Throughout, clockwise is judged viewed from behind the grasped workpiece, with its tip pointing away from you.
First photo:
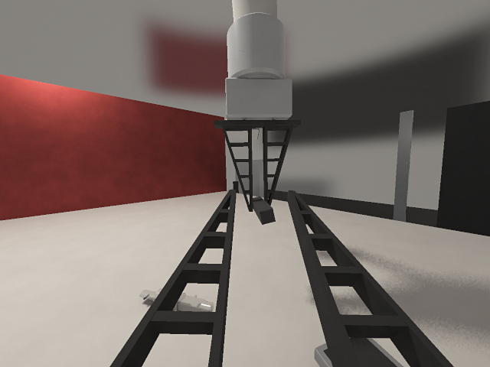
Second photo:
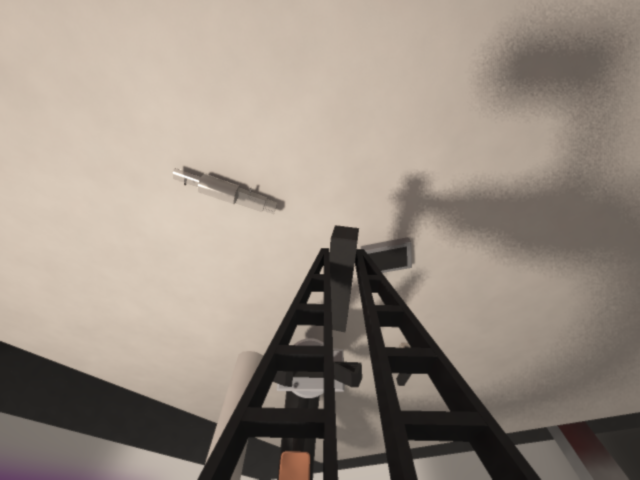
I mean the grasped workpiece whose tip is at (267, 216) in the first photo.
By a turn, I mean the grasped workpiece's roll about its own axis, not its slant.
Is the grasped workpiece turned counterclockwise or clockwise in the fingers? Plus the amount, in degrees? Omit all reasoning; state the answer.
11.6 degrees clockwise
